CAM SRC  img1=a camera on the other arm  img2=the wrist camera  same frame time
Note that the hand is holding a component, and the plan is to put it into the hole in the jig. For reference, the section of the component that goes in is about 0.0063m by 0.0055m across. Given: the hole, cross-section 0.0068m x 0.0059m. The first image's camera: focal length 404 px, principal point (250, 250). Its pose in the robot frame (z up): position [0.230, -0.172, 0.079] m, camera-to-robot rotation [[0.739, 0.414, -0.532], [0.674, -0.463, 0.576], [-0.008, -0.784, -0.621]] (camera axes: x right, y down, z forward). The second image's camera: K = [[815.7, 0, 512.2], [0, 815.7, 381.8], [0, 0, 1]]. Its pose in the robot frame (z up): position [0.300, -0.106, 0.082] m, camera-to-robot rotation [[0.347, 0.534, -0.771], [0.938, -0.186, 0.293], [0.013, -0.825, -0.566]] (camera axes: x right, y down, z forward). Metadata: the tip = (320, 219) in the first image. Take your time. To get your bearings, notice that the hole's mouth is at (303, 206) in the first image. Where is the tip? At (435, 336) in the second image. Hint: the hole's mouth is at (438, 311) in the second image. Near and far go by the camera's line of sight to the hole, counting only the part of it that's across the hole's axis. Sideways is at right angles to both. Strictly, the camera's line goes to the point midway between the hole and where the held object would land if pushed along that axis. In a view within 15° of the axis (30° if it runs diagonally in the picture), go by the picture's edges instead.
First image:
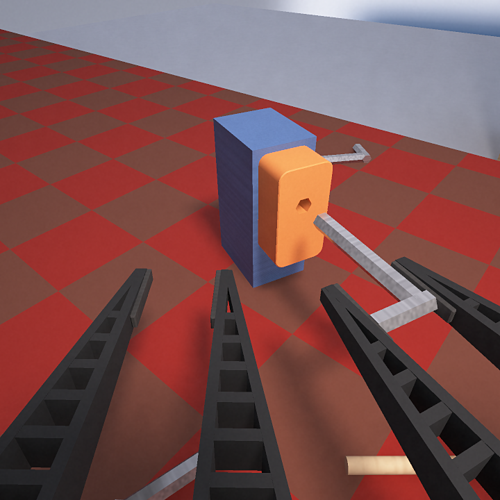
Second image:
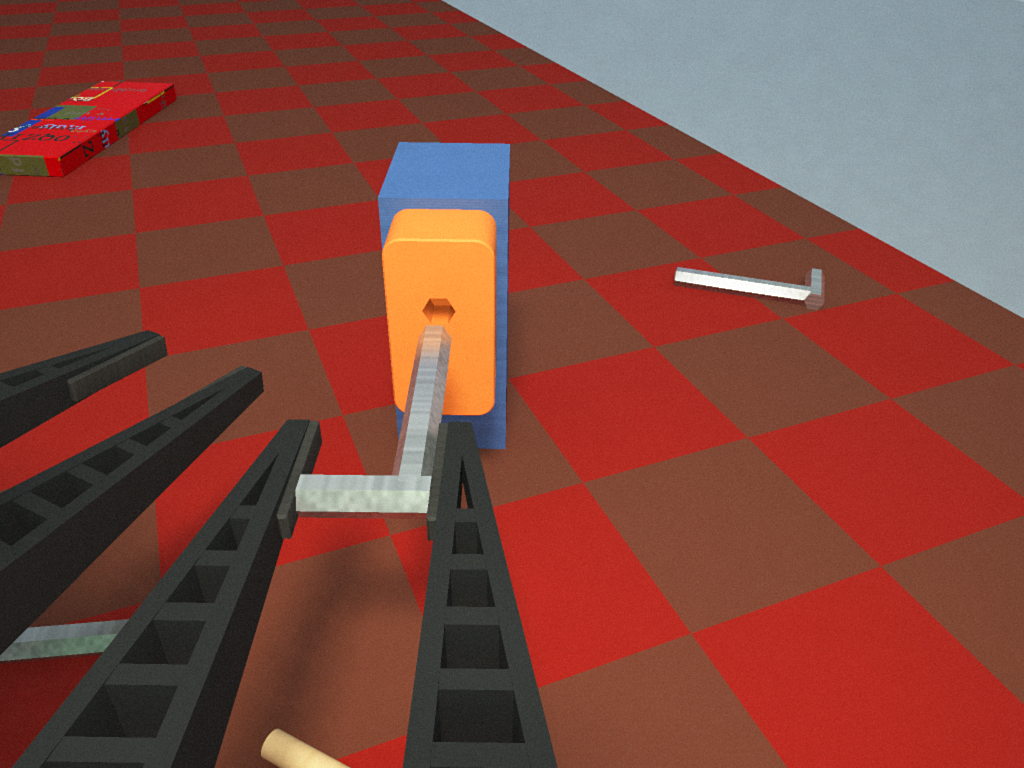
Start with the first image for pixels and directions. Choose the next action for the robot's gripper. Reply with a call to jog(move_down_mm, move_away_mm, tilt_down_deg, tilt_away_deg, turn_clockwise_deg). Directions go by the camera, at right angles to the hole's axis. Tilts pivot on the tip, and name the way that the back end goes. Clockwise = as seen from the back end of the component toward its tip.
jog(0.2, -0.1, 0, 0, 0)
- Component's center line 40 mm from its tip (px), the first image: (405, 293)
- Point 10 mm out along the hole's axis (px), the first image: (319, 220)
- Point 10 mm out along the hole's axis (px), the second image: (434, 337)
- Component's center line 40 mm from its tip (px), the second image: (413, 474)
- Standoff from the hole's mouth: 10.0 mm
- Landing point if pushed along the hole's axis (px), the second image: (439, 311)
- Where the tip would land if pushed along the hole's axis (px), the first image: (304, 205)
